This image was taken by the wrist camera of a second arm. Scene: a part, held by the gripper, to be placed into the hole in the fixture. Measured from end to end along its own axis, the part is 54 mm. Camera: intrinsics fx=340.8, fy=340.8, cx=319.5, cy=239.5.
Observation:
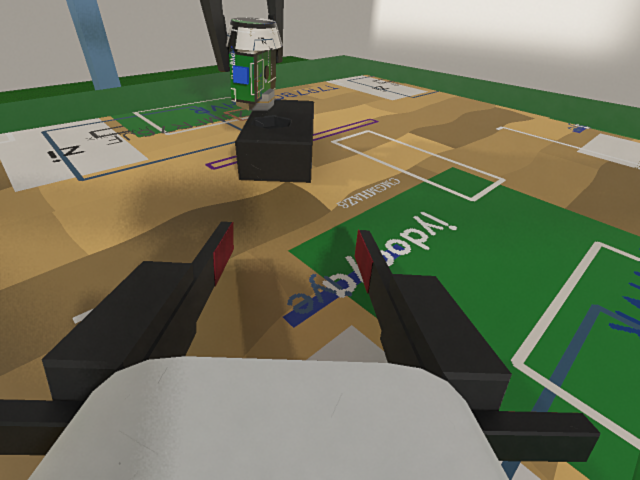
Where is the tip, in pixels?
(255, 105)

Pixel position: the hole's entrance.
(271, 121)

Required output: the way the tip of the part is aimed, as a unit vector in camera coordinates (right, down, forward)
[-0.10, 0.80, 0.60]

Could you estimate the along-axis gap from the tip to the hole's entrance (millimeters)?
11.2

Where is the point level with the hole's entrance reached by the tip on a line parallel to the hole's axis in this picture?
(256, 120)

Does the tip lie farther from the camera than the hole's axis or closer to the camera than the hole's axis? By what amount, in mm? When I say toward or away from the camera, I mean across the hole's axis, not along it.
Can't tell exactly from this view: probably between 4.0 mm closer and 7.0 mm farther. A closer look or another angle would help.

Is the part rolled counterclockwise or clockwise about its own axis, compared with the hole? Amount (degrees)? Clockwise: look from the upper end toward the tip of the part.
10.3° clockwise

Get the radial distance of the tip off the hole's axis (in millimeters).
12.0
